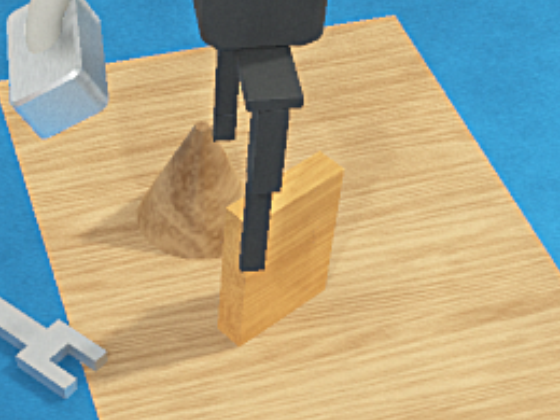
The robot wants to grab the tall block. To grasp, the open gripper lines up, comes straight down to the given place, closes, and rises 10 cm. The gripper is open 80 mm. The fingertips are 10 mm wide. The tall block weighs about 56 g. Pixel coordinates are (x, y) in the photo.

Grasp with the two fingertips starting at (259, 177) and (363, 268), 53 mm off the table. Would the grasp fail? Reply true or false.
false
